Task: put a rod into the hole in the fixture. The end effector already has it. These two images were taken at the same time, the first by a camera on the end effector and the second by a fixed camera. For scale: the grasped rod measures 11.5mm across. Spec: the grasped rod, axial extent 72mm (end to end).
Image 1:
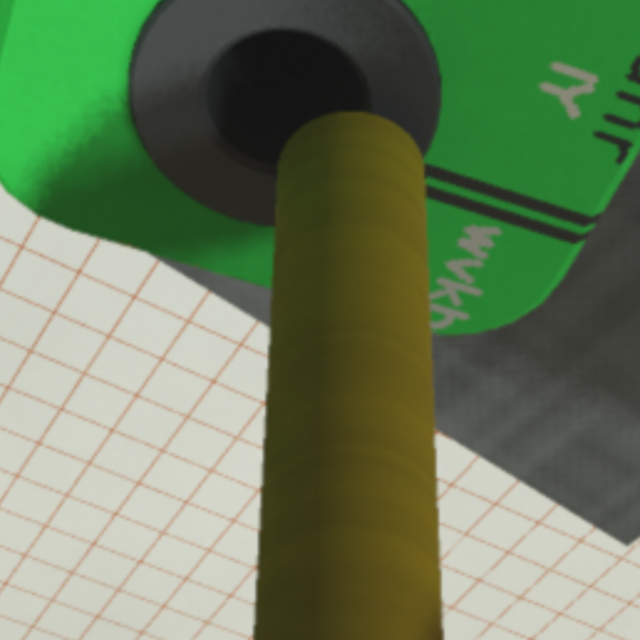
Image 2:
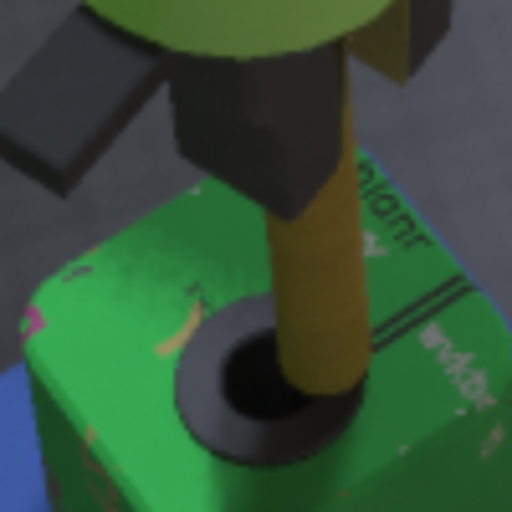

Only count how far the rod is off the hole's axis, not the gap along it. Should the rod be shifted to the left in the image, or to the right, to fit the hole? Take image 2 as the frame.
It should be shifted to the left.
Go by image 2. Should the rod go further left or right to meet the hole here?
left
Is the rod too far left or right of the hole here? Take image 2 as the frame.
right
